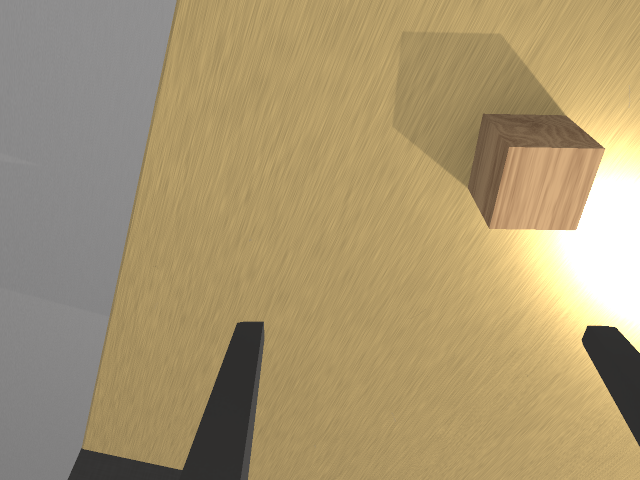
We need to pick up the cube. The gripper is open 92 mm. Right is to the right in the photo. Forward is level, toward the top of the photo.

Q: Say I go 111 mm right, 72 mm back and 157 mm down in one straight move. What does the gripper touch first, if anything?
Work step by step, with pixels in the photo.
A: Path of the gripper's tip: (424, 330) to (545, 238)
Height above the table: 193 mm to 36 mm
Nothing is in the way.
Answer: Nothing
